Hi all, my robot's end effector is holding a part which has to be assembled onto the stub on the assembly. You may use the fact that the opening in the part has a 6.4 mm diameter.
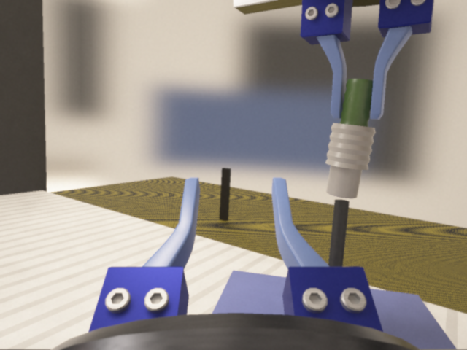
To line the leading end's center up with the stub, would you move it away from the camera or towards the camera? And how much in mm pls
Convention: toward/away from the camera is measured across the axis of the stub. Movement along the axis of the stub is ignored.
Can't tell exactly from this view: somewhere between 4.0 mm towards and 6.0 mm away. I'd look again from closer, or from another side.

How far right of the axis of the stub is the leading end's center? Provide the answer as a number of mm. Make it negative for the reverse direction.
-0.5

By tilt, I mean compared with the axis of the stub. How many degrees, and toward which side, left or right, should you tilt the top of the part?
4.0 degrees, left

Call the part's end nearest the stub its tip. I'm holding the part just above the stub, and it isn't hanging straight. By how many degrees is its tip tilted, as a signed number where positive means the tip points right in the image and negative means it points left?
-4.0°
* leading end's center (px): (341, 194)
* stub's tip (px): (341, 200)
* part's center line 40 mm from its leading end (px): (358, 99)
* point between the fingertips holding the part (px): (356, 118)
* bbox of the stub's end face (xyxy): [334, 199, 349, 202]
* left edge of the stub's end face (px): (334, 200)
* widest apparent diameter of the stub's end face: 15 px
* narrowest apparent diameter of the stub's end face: 3 px
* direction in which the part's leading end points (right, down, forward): [-0.12, 0.98, 0.18]
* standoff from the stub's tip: 2.9 mm
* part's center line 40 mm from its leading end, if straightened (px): (350, 99)
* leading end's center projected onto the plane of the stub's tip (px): (340, 201)
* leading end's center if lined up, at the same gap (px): (342, 194)
